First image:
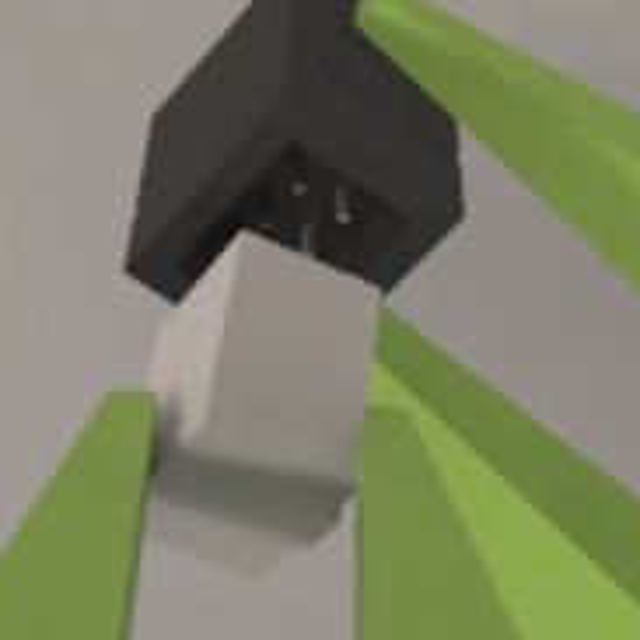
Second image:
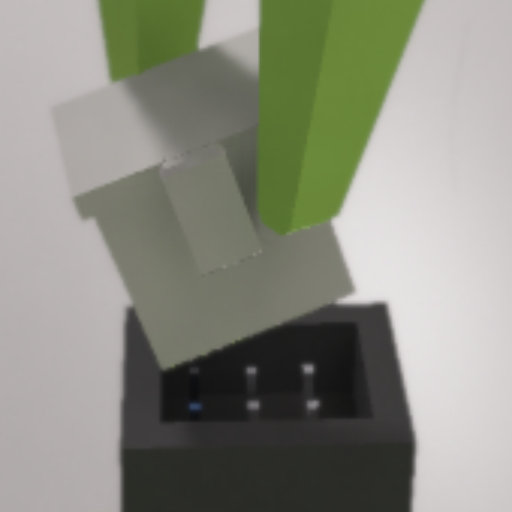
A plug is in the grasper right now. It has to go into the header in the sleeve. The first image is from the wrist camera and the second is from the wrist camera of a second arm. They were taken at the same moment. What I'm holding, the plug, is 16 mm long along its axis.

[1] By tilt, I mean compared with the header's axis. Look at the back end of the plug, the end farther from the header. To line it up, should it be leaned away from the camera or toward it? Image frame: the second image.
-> Away
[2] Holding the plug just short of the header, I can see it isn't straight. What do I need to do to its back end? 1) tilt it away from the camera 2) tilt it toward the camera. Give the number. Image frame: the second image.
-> 1
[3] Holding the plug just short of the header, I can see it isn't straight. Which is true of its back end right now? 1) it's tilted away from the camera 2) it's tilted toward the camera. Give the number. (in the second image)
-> 2
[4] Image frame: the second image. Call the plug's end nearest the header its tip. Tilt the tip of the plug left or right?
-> Left
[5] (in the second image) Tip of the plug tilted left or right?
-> Right
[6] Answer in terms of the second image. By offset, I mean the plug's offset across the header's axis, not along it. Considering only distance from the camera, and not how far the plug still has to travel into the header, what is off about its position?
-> It is too far from the camera
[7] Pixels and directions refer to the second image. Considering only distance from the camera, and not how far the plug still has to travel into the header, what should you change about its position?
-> Move it closer to the camera
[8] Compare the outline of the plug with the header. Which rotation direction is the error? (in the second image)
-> Counterclockwise
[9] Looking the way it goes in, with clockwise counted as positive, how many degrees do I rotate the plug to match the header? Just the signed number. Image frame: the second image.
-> +10
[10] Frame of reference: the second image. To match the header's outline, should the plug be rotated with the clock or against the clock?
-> with
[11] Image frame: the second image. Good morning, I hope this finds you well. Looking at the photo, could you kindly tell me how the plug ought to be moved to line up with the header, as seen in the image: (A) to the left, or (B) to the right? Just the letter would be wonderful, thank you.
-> B
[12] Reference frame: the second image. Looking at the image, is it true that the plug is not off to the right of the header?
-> Yes
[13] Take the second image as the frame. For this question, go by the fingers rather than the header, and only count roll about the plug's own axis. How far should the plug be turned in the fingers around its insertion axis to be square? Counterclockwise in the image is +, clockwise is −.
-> 24°
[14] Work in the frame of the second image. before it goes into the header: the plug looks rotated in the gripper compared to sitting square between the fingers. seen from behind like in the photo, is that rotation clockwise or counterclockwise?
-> clockwise
